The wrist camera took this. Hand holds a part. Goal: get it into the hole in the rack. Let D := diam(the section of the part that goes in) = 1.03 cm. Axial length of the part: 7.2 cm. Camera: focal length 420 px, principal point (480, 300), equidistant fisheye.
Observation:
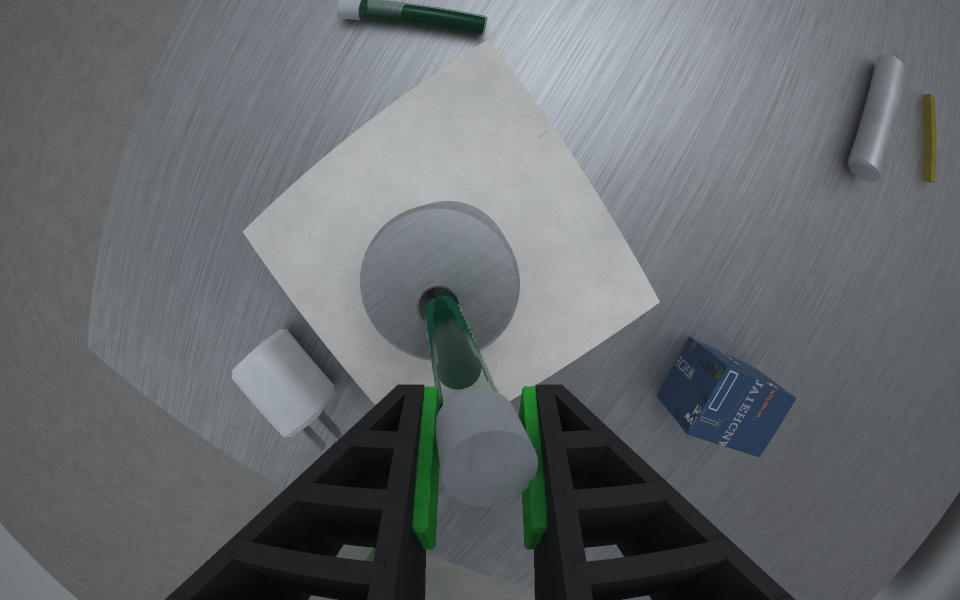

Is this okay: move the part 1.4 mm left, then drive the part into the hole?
No. Swing the part's back end 9° left and 3° away from the camera, pivoting on its tip. Then make that move, and push it straight in.
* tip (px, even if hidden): (442, 312)
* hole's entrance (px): (438, 308)
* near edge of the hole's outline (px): (444, 288)
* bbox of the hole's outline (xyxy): [417, 287, 459, 327]
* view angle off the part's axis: 17°
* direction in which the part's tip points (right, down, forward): [-0.17, -0.25, 0.95]
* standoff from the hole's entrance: 4.8 mm
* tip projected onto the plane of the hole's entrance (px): (443, 307)
